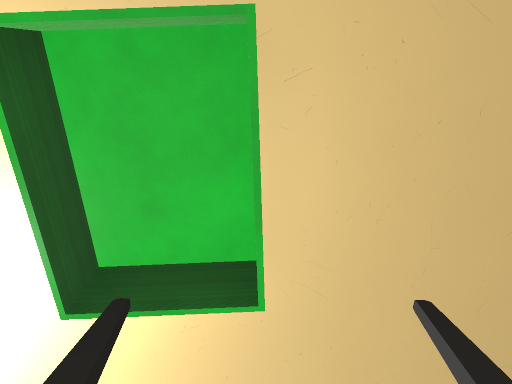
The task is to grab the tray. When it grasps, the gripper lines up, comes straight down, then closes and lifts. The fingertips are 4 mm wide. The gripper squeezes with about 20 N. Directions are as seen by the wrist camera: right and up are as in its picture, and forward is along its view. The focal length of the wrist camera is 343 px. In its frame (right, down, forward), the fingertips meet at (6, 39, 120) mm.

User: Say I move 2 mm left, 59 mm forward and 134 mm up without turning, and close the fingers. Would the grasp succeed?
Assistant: No
